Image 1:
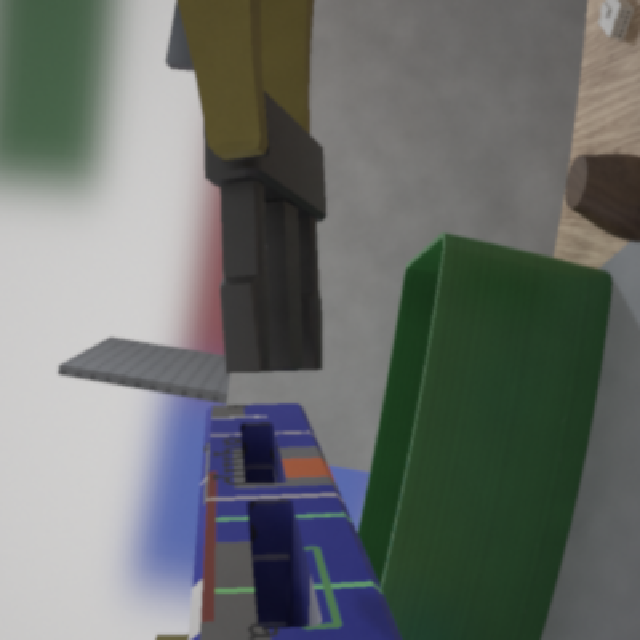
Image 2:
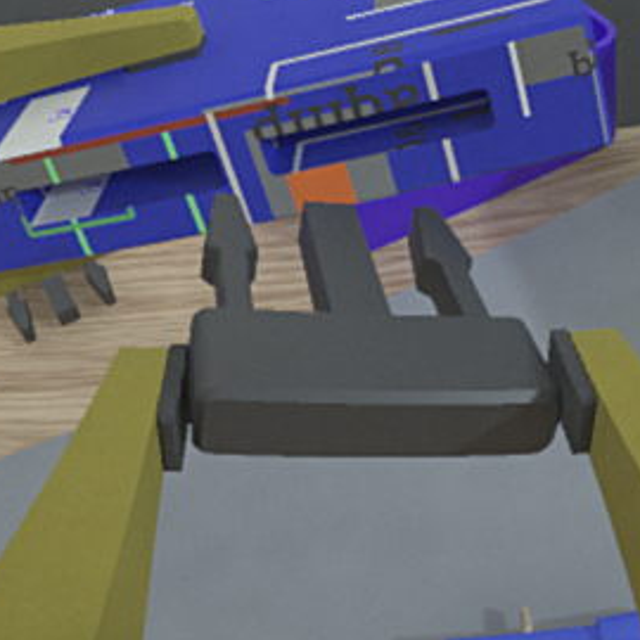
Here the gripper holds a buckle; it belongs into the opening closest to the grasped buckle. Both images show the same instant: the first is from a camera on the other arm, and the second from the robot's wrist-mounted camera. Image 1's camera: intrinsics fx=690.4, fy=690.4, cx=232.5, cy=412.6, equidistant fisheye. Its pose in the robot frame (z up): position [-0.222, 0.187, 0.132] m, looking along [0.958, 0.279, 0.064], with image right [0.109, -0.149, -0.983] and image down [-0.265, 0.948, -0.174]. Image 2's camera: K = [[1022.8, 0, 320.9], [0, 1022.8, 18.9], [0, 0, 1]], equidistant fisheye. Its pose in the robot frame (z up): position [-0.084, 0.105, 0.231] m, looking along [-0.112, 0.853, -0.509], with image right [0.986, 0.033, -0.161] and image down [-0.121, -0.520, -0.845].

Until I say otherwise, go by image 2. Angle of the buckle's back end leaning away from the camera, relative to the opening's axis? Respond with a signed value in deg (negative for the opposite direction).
-4
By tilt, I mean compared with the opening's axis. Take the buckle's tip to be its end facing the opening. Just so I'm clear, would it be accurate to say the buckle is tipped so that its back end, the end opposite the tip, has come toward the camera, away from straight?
Yes
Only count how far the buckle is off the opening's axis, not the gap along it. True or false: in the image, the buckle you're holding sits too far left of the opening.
True
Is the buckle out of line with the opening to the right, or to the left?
left
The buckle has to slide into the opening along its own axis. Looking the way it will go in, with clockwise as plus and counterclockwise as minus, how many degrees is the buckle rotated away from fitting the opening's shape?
+24°
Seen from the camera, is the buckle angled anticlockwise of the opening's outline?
No
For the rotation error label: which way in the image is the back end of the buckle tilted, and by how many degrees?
Right, 11°
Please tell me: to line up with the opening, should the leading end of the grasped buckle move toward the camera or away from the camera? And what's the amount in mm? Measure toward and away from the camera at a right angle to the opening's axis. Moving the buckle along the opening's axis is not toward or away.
toward, 5.6 mm
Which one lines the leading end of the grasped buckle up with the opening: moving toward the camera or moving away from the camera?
toward
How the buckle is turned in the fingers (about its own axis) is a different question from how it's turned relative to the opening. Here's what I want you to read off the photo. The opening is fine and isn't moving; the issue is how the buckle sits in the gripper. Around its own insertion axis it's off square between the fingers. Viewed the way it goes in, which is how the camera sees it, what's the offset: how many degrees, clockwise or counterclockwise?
9 degrees clockwise
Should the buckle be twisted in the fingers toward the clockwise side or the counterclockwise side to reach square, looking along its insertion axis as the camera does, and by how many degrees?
the counterclockwise side, 9 degrees
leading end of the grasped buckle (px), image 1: (279, 371)
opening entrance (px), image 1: (260, 449)
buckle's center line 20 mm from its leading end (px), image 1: (275, 258)
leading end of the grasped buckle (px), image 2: (325, 220)
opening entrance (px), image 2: (376, 134)
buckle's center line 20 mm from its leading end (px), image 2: (346, 296)
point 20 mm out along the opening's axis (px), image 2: (374, 201)
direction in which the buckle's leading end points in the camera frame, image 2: [-0.13, -0.31, 0.94]
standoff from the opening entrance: 17.0 mm
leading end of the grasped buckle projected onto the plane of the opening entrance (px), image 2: (331, 162)
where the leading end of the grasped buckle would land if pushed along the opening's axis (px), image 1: (280, 462)
